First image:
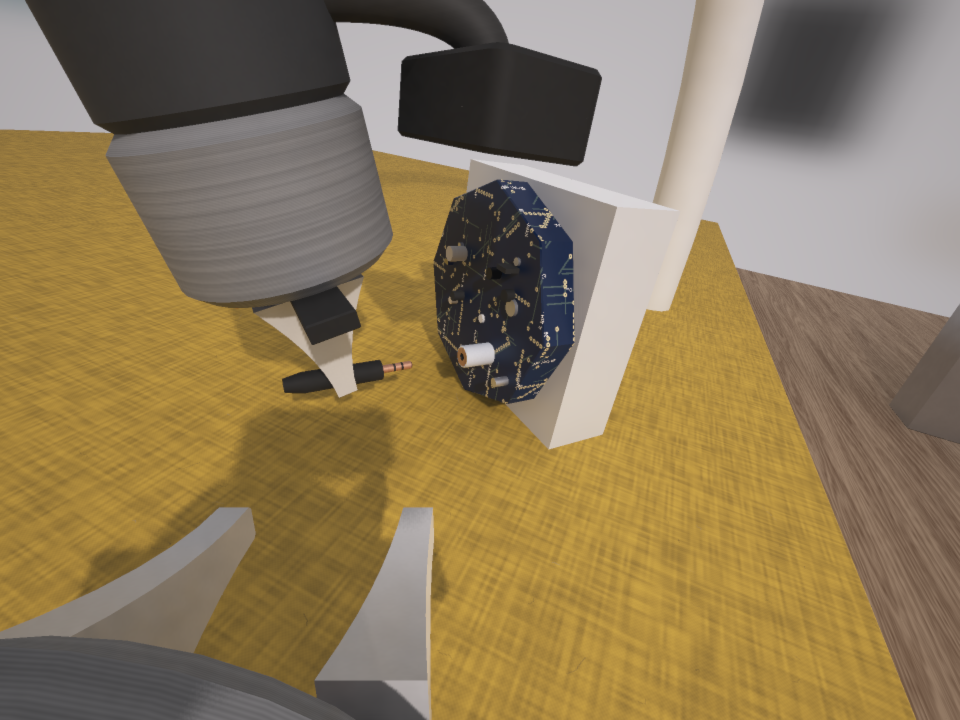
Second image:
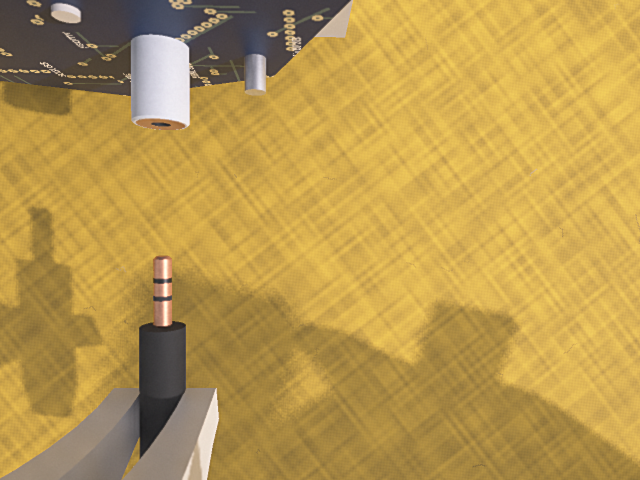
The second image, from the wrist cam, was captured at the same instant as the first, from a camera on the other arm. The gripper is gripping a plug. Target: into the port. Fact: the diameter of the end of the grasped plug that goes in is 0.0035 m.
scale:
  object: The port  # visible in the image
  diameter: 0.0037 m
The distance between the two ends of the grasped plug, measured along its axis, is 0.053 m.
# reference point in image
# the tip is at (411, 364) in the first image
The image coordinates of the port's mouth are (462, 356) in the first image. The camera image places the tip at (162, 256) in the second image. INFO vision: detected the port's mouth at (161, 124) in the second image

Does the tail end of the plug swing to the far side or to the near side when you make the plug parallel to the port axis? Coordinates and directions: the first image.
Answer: near side
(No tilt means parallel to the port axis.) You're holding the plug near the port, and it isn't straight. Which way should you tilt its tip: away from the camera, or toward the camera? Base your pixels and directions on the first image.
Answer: away
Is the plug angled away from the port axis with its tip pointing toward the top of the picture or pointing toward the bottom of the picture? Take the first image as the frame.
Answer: up
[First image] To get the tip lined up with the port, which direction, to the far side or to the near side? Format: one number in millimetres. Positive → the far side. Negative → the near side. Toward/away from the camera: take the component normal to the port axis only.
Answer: 0
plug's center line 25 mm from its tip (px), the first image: (355, 373)
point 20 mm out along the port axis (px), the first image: (423, 361)
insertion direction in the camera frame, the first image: [0.86, -0.12, 0.49]
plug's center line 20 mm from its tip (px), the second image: (162, 356)
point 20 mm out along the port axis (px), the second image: (161, 227)
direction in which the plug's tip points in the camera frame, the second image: [0.02, -1.00, -0.06]
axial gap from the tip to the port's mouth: 26 mm
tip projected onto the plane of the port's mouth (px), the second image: (162, 125)
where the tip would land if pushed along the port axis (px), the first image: (461, 357)
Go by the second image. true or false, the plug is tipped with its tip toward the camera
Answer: true
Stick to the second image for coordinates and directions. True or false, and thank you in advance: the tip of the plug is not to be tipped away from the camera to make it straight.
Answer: False
